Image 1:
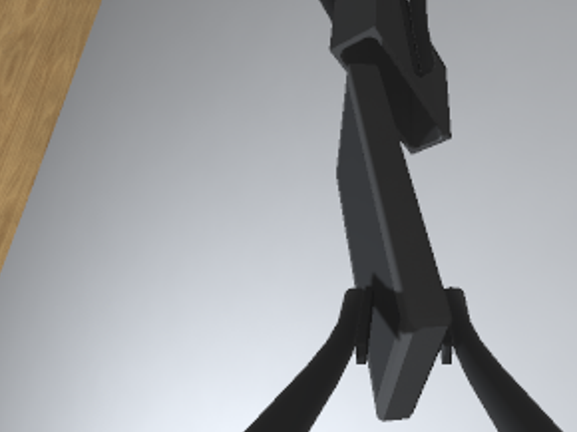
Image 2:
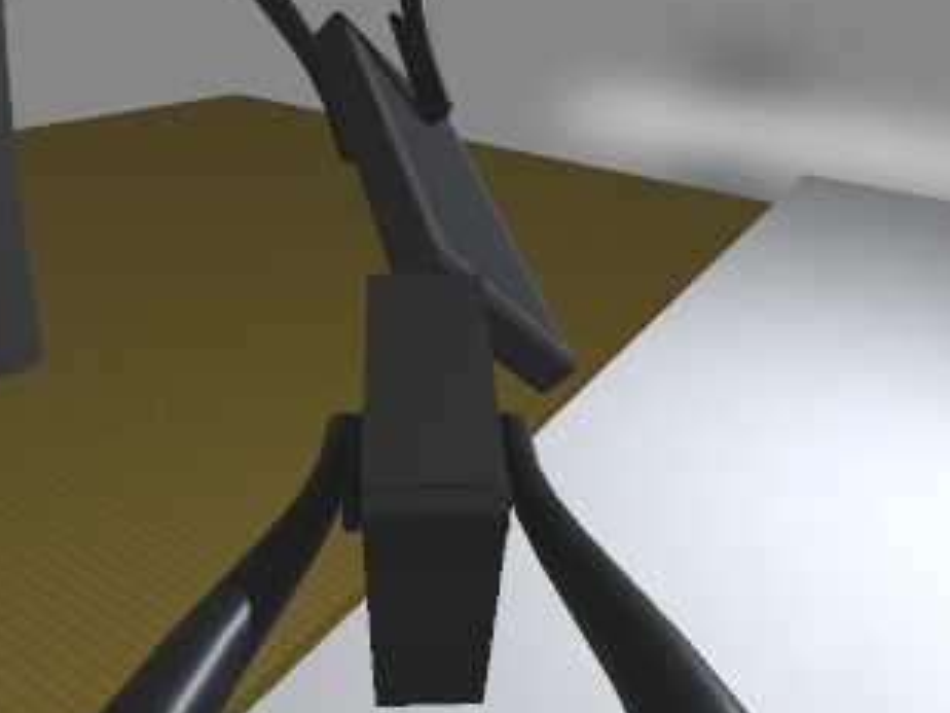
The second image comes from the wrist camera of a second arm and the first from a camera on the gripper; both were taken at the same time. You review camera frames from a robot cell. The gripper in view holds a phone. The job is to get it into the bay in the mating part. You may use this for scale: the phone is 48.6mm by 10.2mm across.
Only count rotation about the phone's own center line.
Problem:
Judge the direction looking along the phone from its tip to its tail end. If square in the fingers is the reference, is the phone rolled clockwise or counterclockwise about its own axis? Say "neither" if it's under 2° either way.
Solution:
counterclockwise
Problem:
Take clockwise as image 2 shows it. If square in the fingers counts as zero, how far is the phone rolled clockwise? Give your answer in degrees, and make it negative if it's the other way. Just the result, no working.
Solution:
-11
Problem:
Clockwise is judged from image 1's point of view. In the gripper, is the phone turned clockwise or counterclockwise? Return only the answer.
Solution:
clockwise
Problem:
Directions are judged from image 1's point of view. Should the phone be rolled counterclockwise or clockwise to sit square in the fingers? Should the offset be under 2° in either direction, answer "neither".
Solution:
counterclockwise
